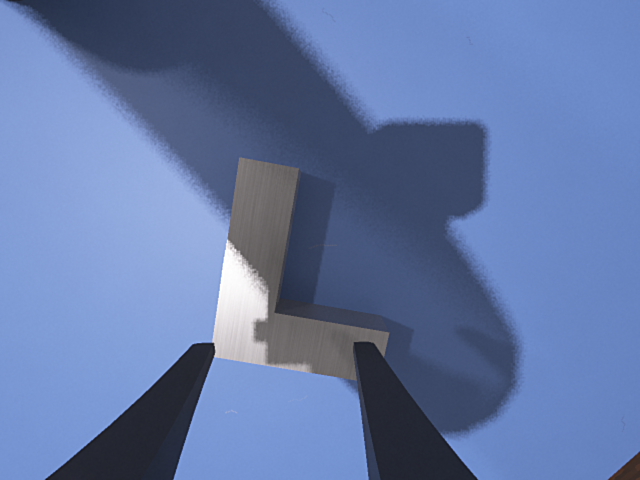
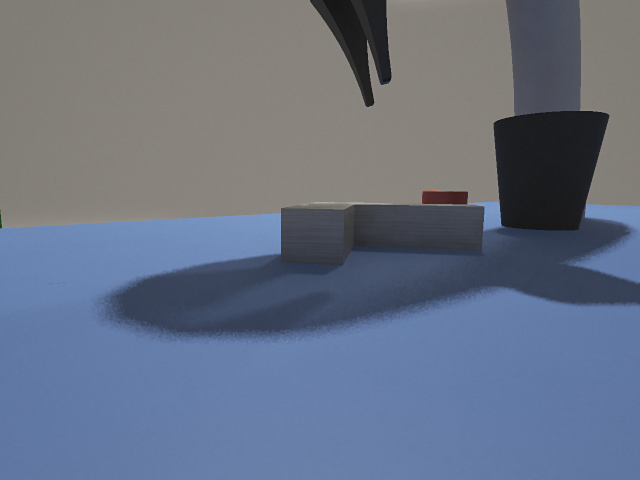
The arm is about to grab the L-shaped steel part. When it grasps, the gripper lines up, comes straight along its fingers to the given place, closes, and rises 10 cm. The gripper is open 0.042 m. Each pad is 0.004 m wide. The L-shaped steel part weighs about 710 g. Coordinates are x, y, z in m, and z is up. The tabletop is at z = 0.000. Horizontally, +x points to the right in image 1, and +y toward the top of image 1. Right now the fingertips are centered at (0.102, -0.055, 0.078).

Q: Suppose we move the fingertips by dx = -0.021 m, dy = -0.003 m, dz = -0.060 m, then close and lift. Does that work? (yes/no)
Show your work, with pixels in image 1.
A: Open fingertips: (208, 297) and (295, 297)
Their height above the table: 0.018 m
Way in: clear.
The fingers overlap it by 0.006 m from their tips.
Width at the pads: 0.028 m
Once gripped, the pads press on it about 10° from head-on.
Weight: about 710 g
Center of mass: (283, 290)
The pads can hold that.
Answer: yes

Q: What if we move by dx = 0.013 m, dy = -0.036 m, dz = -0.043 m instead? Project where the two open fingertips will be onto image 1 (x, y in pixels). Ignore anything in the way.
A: (276, 380) and (370, 379)

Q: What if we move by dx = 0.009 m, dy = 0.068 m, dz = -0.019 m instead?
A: (249, 125) and (376, 125)

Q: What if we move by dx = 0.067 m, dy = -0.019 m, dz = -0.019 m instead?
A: (413, 371) and (526, 370)

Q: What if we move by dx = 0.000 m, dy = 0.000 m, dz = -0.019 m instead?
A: (230, 323) and (347, 323)

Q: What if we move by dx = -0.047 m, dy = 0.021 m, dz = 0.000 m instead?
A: (51, 278) and (195, 278)

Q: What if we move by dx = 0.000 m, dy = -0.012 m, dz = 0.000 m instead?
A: (216, 383) and (352, 382)

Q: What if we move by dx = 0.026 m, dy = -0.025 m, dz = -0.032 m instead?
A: (305, 369) and (408, 368)

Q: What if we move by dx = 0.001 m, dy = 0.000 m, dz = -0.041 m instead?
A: (246, 303) and (345, 303)
